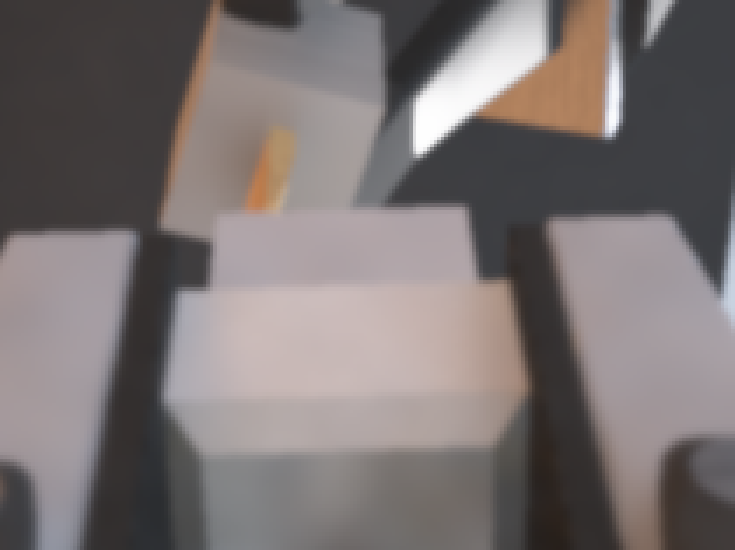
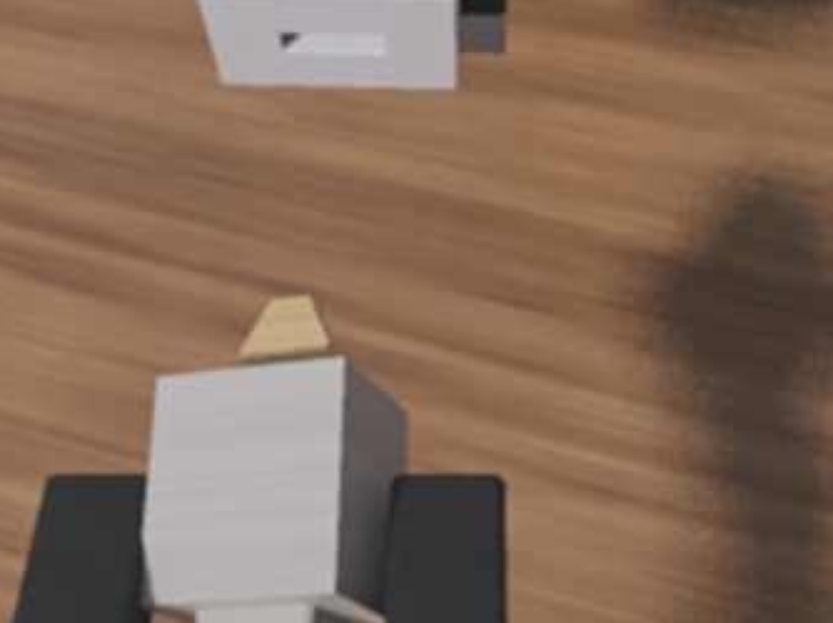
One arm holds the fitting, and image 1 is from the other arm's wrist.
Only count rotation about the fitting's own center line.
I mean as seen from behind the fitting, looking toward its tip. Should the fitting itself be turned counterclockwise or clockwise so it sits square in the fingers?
clockwise

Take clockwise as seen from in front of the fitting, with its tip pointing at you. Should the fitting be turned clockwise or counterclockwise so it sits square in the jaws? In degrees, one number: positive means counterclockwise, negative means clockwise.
18

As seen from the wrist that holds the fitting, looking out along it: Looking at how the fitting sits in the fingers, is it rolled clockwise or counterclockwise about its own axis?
counterclockwise
